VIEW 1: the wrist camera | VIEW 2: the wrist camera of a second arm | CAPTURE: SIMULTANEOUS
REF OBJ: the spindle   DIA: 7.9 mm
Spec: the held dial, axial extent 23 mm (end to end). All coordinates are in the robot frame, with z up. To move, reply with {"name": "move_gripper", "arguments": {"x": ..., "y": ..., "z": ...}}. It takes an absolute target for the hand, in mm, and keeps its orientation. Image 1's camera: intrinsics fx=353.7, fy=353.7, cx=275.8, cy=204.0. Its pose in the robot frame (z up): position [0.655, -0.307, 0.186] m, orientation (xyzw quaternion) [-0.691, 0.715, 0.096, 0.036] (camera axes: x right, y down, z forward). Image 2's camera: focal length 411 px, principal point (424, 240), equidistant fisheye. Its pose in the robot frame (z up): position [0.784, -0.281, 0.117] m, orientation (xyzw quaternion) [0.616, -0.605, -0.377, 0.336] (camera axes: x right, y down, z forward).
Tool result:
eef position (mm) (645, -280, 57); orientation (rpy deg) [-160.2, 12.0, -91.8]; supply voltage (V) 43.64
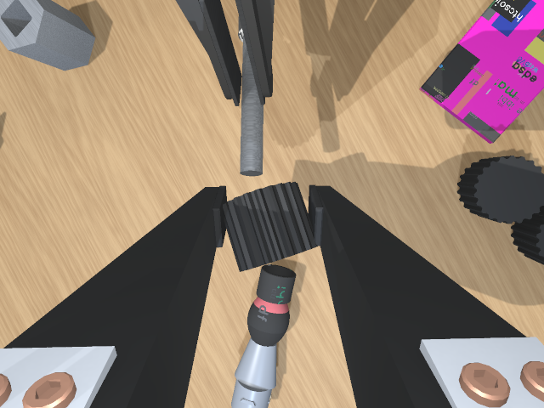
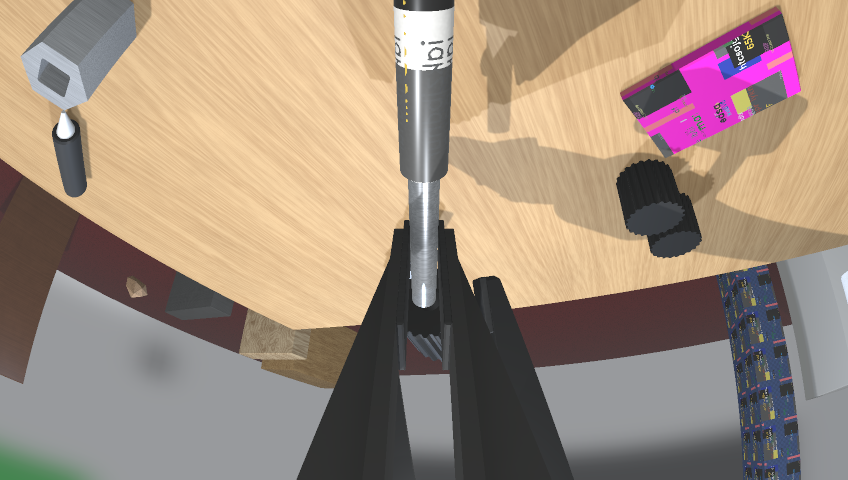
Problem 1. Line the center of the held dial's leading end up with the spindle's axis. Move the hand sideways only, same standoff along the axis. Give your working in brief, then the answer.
Now at (645, -280, 57)
Move by (1, 2, 4)
x: 645 + 1 = 646
y: -280 + 2 = -278
z: 57 + 4 = 61
Final answer: {"name": "move_gripper", "arguments": {"x": 646, "y": -278, "z": 61}}
